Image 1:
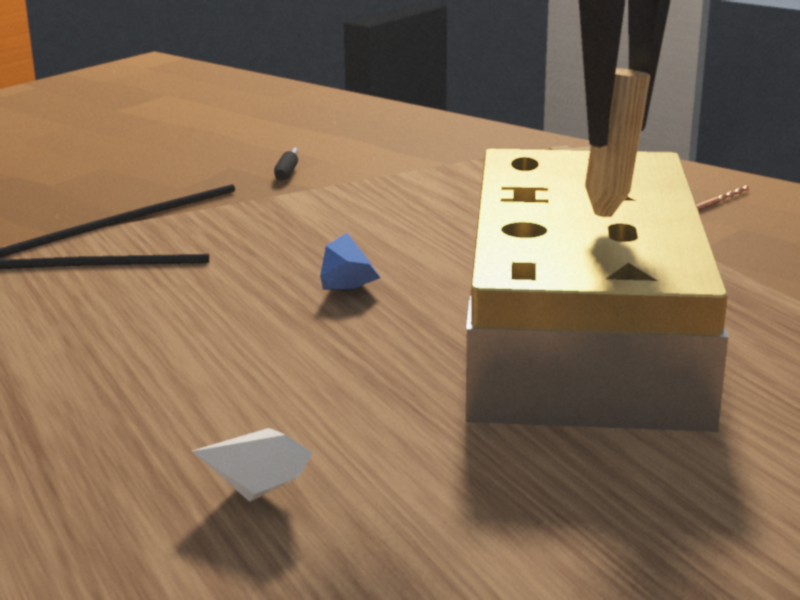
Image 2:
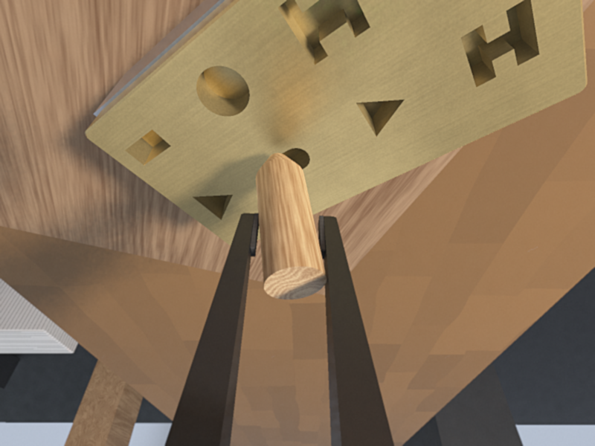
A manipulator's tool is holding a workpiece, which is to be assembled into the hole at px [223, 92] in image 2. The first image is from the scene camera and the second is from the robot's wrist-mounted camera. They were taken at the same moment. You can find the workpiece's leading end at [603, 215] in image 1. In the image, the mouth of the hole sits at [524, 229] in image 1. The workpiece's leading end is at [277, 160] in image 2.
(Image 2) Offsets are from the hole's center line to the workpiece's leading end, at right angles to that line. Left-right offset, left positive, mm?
-24.6 mm
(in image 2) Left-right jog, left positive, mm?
24.6 mm
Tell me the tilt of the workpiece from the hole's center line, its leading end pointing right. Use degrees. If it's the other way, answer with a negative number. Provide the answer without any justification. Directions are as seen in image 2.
-8
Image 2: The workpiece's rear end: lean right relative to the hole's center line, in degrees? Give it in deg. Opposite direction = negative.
8
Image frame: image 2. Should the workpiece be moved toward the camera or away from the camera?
toward the camera
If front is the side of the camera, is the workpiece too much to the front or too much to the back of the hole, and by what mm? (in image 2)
Too much to the back, 19.7 mm.
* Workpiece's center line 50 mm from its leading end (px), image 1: [622, 92]
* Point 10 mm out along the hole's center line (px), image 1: [524, 206]
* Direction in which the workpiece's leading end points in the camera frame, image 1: [-0.10, 0.94, 0.32]
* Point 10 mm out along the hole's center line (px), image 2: [218, 106]
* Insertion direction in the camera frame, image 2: [0.01, -0.74, 0.67]
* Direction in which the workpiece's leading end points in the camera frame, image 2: [-0.13, -0.75, 0.65]
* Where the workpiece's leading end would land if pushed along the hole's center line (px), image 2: [278, 150]
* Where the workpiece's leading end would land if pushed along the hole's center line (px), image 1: [602, 230]
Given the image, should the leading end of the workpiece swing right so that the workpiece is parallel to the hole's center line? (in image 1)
Yes
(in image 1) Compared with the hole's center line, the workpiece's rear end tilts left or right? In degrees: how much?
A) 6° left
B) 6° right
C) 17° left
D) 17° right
B
